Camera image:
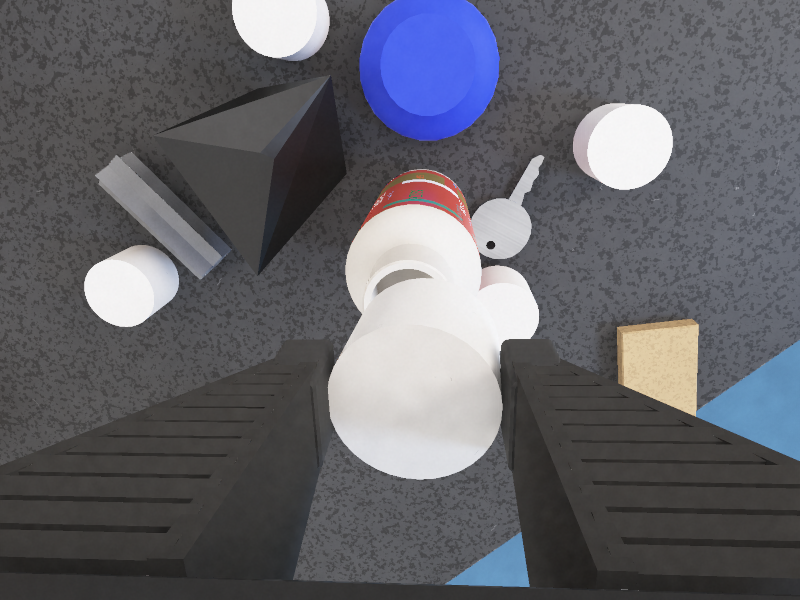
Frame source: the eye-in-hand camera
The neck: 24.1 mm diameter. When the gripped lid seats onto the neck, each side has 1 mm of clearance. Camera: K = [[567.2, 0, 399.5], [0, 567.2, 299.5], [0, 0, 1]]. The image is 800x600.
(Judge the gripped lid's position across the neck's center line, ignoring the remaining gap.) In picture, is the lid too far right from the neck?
Yes

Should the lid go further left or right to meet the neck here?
left

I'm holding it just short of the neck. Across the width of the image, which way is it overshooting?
To the right.

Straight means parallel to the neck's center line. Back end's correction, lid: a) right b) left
a

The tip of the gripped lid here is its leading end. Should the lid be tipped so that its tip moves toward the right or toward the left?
Its tip should move toward the left.

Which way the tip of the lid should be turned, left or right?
It should be turned to the left.
